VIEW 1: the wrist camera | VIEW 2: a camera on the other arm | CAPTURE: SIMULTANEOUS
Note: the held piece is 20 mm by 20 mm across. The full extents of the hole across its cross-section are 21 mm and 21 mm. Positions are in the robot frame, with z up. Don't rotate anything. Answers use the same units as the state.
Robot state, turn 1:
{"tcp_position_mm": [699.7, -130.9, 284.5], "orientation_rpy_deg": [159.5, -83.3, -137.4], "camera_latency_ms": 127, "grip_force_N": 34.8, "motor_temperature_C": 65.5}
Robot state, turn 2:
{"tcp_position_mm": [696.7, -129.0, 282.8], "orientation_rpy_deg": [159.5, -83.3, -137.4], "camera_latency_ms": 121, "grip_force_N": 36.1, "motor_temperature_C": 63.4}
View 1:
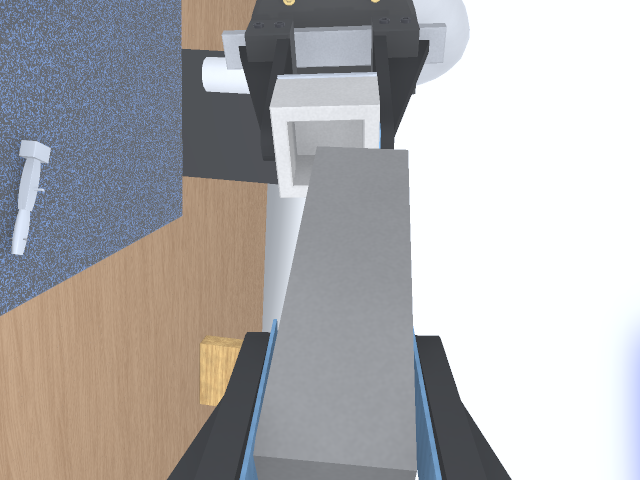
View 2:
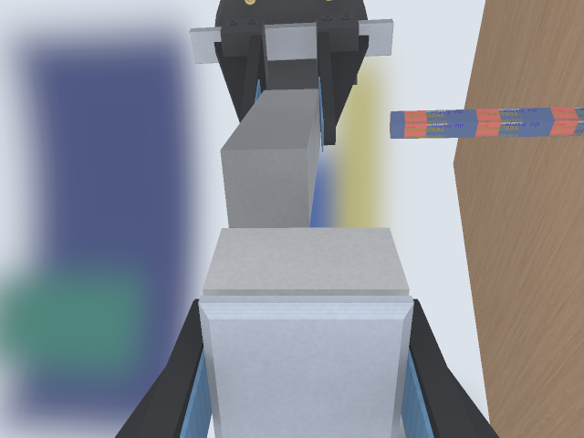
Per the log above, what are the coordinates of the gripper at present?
[696.7, -129.0, 282.8]
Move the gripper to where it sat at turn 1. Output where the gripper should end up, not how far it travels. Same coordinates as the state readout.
[699.7, -130.9, 284.5]
